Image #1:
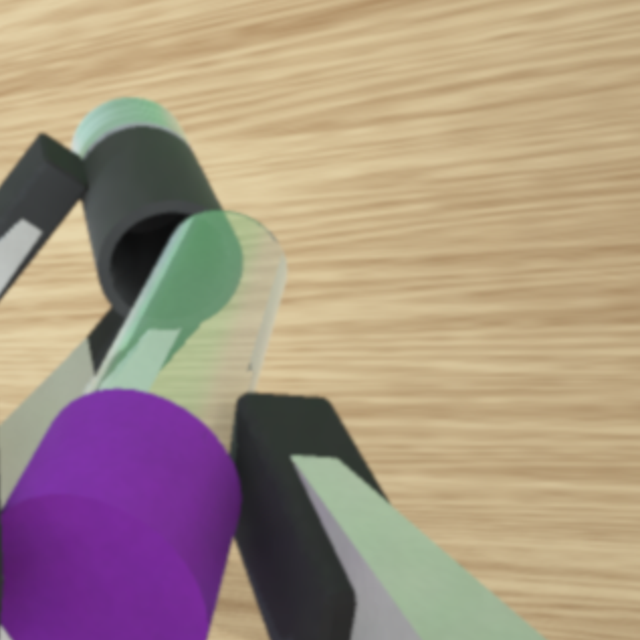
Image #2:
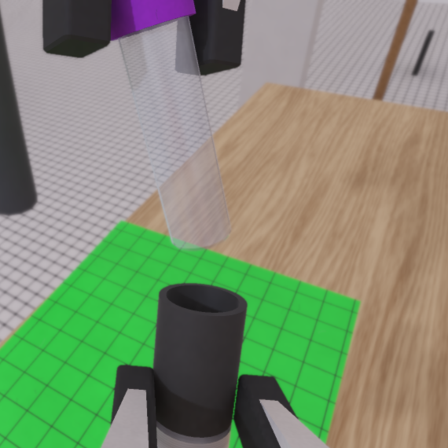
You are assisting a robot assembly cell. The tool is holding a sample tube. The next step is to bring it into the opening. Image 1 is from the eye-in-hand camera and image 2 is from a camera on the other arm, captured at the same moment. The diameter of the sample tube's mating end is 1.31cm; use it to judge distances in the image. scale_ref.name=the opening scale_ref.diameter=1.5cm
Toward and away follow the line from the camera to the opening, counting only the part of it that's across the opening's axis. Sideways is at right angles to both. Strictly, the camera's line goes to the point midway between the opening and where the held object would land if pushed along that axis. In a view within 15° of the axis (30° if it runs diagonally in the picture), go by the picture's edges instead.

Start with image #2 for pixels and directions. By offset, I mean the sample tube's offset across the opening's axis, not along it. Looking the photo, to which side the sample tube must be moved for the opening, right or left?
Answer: Right

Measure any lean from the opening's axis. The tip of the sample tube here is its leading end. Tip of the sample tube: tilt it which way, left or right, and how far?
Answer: 17° to the left

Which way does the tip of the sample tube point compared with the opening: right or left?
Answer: Right

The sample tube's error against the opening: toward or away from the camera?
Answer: Away

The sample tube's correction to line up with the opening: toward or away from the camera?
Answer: Toward

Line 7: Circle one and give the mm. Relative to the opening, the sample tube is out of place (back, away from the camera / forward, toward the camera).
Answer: Back, away from the camera, 7.6 mm

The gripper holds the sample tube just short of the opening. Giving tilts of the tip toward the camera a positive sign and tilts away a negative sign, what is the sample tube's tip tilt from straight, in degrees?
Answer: -14°

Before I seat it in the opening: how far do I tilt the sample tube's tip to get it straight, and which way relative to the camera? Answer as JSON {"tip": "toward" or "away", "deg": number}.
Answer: {"tip": "toward", "deg": 14}

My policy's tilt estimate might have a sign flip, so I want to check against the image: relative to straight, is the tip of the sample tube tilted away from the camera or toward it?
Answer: The tip is tilted away from the camera.
